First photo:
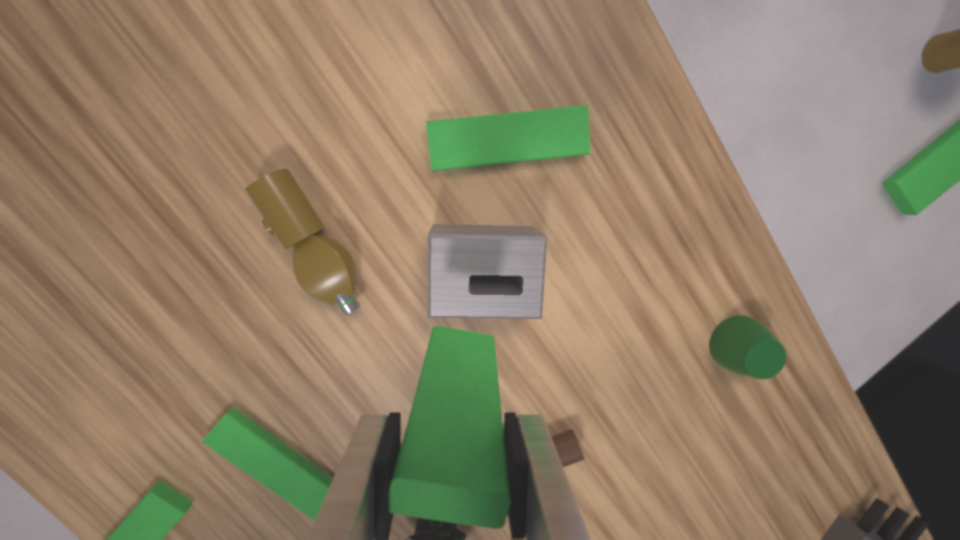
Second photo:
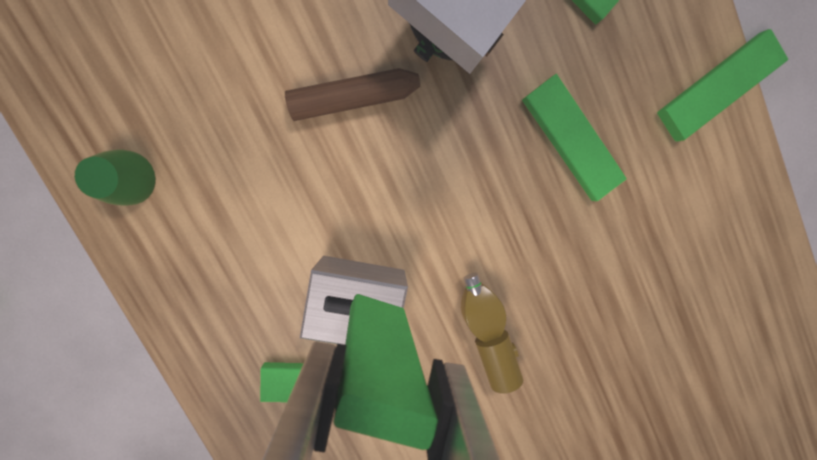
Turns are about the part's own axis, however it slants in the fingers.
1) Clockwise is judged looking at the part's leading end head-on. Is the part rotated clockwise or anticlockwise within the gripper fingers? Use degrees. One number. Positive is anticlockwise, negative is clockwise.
9
